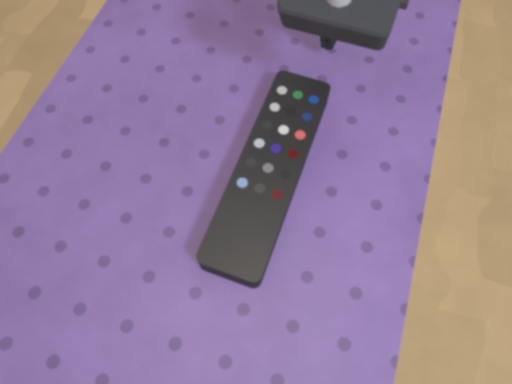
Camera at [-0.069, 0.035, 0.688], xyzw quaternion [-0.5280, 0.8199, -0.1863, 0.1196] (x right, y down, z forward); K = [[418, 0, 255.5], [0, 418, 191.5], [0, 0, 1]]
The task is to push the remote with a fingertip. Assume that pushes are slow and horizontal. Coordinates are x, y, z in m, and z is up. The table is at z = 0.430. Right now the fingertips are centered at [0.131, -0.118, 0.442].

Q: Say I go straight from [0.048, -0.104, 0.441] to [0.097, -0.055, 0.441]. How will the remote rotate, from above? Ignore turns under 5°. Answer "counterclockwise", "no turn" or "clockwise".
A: counterclockwise
